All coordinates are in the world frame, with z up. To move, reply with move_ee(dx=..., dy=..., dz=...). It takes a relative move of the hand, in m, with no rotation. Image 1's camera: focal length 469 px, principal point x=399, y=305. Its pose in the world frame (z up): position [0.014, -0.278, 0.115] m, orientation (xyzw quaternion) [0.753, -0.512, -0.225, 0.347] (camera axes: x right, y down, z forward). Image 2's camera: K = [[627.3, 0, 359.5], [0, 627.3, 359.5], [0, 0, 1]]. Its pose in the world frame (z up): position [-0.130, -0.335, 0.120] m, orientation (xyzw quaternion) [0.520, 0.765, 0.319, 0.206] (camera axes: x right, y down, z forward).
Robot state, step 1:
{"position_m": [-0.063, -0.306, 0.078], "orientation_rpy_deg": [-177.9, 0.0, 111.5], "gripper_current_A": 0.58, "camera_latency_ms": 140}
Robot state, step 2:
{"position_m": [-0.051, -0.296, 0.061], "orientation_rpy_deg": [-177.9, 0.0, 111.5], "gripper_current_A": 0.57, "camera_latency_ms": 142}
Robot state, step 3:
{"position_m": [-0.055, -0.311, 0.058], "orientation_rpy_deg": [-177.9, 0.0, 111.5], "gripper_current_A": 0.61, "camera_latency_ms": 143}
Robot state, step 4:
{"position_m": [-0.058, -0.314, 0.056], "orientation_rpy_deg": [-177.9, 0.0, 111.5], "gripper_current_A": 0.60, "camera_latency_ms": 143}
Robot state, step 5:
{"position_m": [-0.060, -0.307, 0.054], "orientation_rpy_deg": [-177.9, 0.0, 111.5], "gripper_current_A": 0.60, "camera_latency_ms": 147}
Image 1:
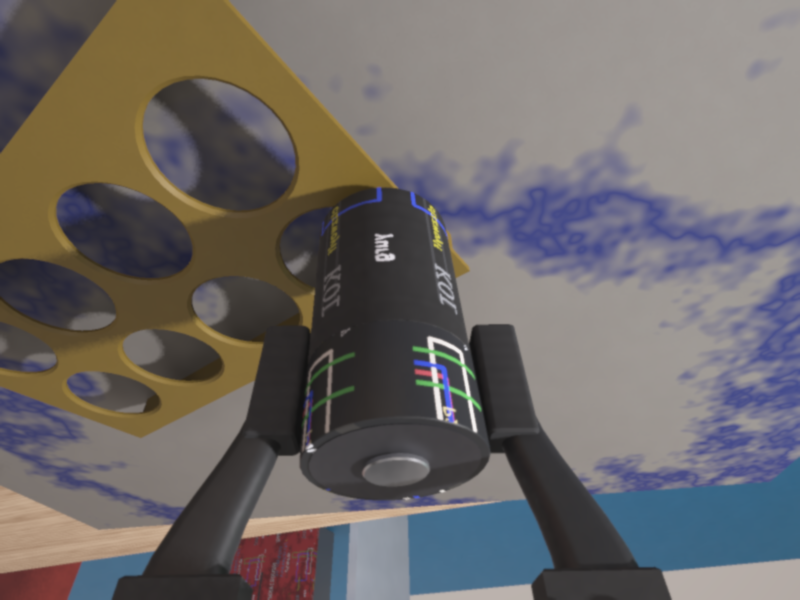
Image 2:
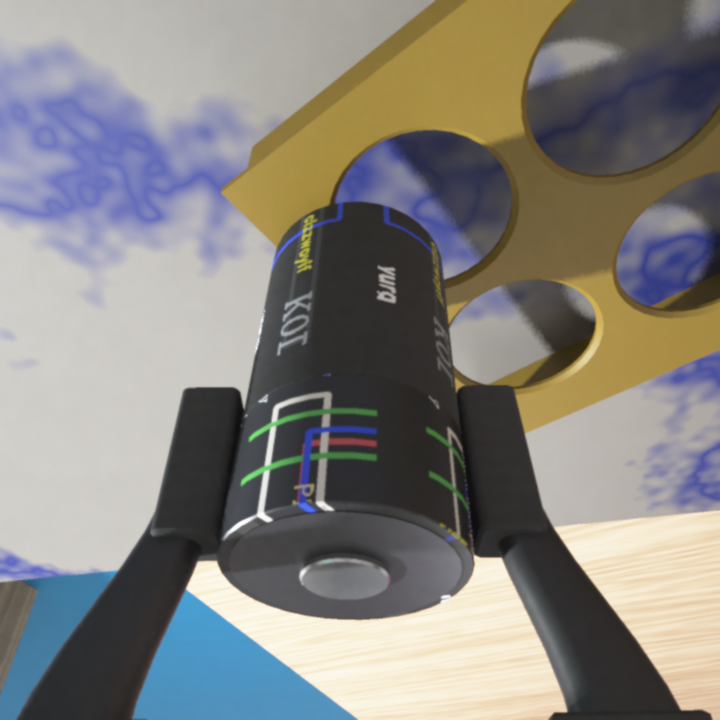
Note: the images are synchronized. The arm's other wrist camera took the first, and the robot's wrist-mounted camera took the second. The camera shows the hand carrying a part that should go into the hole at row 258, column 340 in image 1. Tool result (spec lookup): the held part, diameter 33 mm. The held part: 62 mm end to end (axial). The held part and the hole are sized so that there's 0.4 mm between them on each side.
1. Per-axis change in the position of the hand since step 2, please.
[-0.009, -0.011, -0.007]

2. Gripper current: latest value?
0.60 A

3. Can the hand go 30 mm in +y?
move_ee(dx=0.000, dy=0.030, dz=0.000)
